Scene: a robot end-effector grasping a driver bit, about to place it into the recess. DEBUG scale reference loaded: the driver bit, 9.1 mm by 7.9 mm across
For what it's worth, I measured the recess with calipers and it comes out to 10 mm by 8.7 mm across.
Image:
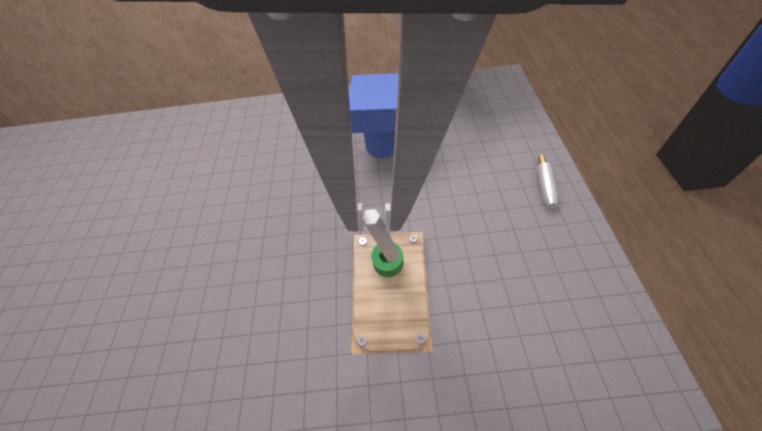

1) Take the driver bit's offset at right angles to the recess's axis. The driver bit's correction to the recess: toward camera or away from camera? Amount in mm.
Away from camera, 4 mm.
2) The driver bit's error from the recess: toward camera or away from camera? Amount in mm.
Toward camera, 4 mm.
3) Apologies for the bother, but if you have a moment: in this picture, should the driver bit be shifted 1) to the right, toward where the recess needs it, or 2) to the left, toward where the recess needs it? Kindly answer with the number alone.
2
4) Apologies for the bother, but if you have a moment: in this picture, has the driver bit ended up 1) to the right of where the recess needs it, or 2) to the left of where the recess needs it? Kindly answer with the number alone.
1
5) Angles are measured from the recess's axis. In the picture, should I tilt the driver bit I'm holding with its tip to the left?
Yes
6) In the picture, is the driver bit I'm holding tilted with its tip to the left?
No
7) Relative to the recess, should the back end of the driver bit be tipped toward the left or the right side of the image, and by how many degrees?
Toward the right side, 7.3 degrees
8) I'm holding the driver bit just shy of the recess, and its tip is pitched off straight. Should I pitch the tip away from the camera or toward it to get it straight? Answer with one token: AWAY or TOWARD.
TOWARD
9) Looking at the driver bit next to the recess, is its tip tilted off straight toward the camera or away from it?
Its tip is tilted off away from the camera.
